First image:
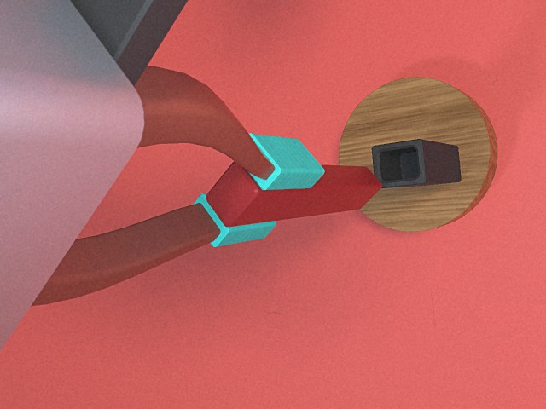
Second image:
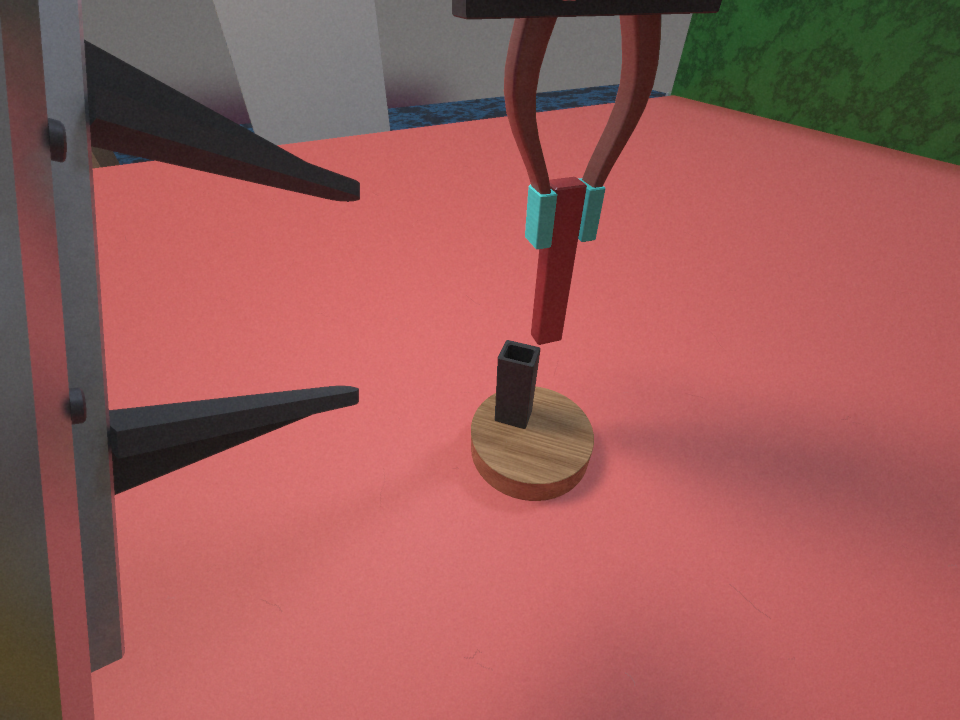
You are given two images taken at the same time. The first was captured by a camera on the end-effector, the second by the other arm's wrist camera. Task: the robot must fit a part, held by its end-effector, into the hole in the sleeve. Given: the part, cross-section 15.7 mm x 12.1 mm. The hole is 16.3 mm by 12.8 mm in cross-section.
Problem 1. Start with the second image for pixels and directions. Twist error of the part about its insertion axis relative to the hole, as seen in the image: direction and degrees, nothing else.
counterclockwise 38°

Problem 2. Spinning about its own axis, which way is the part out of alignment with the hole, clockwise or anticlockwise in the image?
It's out anticlockwise.

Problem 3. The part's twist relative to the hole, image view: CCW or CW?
CCW

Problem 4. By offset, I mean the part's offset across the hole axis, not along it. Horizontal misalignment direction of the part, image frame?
right

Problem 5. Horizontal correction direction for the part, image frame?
left

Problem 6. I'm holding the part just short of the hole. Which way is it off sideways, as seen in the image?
Right.

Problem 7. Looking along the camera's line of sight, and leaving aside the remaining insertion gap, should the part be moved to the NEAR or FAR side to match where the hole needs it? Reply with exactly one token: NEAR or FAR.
NEAR

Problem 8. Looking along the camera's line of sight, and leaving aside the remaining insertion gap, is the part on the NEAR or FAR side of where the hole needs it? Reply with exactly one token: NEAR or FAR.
FAR
